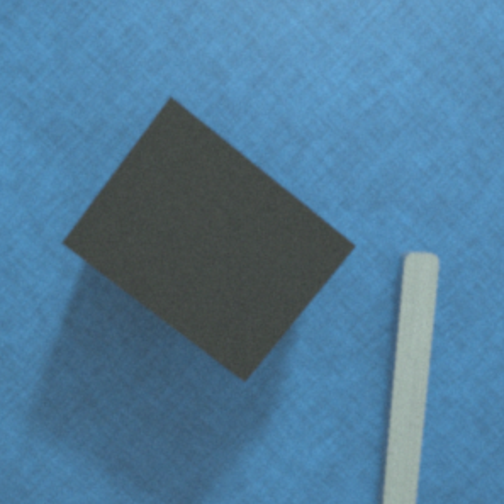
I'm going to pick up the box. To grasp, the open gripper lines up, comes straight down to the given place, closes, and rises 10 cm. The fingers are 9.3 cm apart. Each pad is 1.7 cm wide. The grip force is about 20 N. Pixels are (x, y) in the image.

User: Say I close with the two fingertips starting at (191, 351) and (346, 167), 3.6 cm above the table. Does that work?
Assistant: Yes.
